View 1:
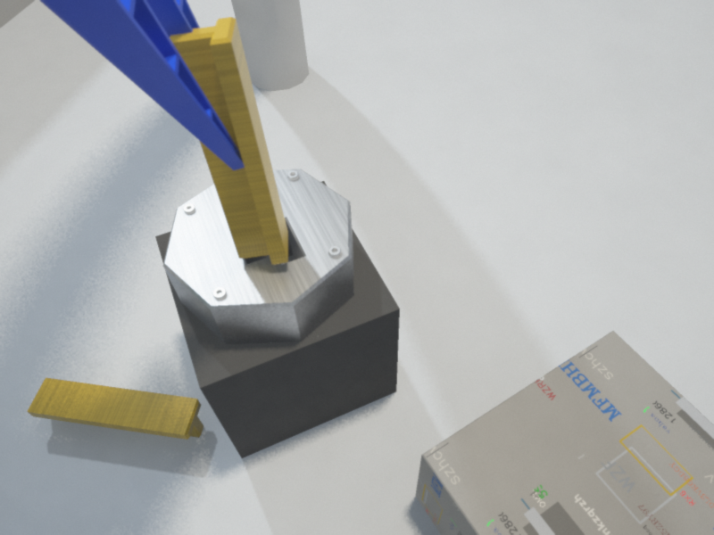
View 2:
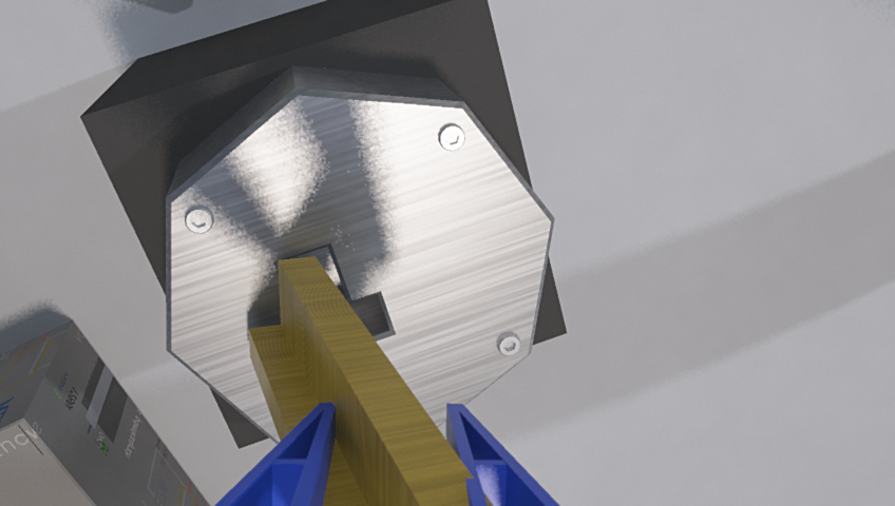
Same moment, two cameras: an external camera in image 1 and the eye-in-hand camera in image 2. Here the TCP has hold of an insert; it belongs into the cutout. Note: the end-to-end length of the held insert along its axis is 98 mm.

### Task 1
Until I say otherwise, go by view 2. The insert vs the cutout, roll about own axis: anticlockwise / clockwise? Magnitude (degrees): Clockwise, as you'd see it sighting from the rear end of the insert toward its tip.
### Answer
Clockwise, 17.8 degrees
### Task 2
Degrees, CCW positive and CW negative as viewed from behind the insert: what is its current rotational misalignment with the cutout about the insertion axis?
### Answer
-17.8°
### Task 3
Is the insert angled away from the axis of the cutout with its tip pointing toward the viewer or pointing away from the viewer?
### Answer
Away
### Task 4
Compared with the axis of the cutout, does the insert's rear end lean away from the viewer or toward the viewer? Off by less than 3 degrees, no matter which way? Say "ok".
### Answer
ok
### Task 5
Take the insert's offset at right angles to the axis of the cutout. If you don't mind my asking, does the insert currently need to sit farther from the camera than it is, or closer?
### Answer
farther
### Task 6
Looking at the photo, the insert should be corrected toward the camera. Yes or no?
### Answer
No
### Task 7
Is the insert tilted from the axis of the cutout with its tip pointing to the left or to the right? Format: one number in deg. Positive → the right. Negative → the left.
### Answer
-10.0
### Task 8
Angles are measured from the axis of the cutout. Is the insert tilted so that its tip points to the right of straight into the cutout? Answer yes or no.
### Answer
no
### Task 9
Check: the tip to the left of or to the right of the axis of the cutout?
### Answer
Left
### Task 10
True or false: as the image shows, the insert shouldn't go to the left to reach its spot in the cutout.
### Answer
True
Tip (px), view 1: (264, 251)
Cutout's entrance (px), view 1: (268, 245)
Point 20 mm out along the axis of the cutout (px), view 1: (261, 215)
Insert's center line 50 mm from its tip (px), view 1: (236, 155)
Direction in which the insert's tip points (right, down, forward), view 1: [0.10, 0.72, 0.68]
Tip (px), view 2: (297, 303)
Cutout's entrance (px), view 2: (322, 304)
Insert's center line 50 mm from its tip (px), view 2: (358, 412)
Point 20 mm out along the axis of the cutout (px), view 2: (328, 346)
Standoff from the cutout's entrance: 2.5 mm
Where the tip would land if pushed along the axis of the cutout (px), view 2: (296, 298)
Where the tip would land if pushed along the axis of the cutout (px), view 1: (265, 255)
